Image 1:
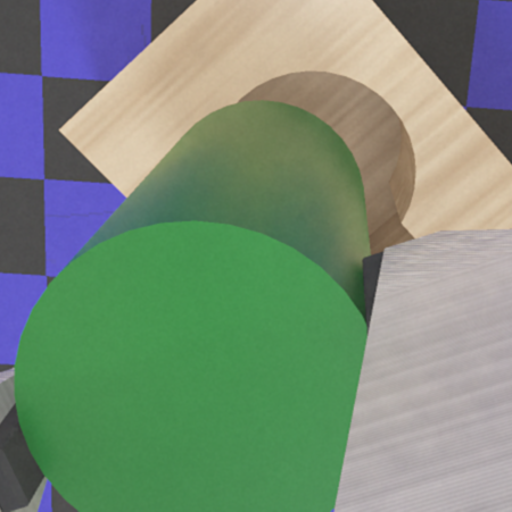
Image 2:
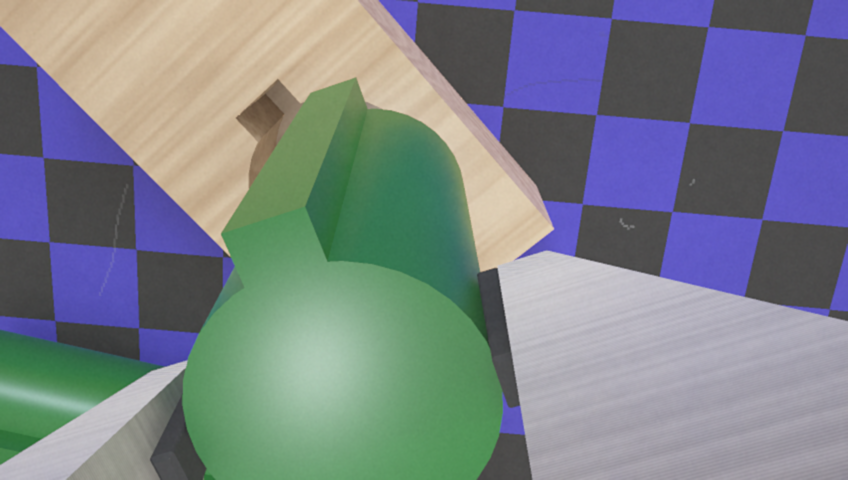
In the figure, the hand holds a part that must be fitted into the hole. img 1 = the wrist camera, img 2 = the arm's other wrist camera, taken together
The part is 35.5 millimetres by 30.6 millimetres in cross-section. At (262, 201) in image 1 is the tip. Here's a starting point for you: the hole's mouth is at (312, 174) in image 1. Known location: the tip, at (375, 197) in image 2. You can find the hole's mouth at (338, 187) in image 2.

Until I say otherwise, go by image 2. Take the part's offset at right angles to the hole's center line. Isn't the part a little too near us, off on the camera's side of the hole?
Yes
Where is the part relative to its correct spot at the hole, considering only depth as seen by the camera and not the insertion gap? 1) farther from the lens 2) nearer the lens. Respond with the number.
2
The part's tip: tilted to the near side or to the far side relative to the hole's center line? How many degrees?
Near side, 1 deg
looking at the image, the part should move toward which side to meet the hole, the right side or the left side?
the left side
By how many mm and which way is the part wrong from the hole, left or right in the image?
7 mm right
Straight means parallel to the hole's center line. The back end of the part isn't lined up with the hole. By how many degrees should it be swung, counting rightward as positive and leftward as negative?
-2°
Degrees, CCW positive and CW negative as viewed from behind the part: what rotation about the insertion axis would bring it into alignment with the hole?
23°
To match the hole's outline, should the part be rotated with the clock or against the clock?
against
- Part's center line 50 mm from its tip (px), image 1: (221, 329)
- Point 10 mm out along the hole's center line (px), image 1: (312, 191)
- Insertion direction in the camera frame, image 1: [-0.03, -0.31, 0.95]
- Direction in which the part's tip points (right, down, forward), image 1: [0.00, -0.28, 0.96]
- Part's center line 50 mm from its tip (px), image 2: (354, 335)
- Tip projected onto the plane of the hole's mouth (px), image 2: (379, 180)
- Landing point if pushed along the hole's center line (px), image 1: (266, 183)
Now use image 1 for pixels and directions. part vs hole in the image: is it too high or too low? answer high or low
low
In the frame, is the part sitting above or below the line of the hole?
Below
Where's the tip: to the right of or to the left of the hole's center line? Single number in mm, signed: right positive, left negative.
-7
